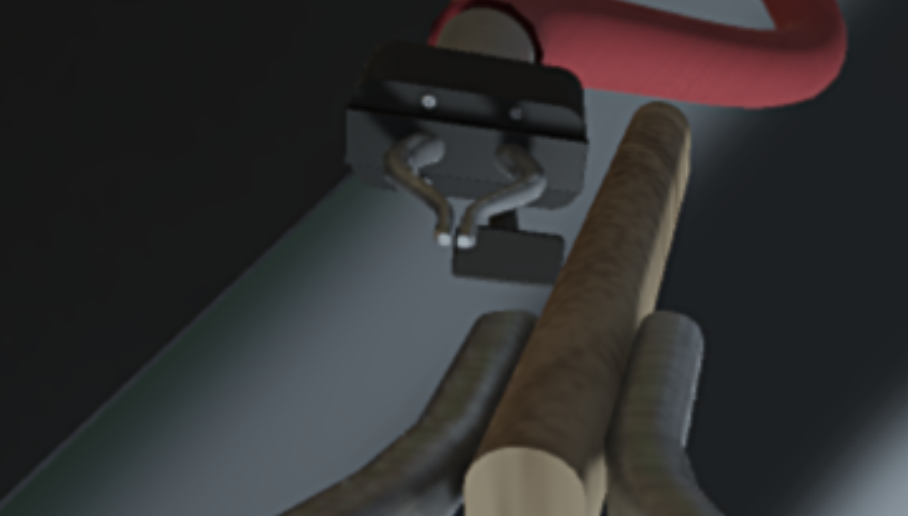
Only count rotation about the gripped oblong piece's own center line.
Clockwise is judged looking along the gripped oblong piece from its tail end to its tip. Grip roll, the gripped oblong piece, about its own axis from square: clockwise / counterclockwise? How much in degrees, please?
5° clockwise
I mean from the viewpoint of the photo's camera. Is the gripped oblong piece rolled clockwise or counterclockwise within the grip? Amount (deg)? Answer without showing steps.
5° clockwise
